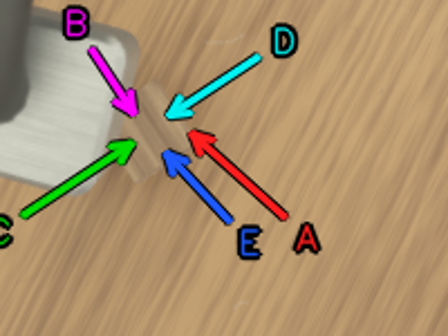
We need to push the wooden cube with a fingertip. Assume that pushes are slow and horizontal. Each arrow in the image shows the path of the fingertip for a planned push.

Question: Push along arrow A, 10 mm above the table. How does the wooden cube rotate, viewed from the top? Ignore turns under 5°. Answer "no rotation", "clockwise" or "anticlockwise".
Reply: anticlockwise
